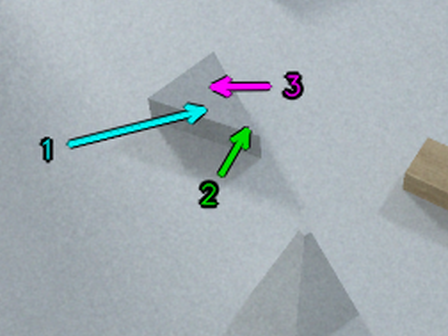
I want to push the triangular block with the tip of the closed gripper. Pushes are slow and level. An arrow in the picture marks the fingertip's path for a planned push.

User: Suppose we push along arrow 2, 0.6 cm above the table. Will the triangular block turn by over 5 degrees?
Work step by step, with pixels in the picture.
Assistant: The push goes from [221, 174] to [246, 131].
In the picture, it goes mostly up.
The center of mass is at [208, 105].
The push's line passes right of the center of mass.
Pushing up, right of the center of mass, turns it counterclockwise.
Answer: Yes.
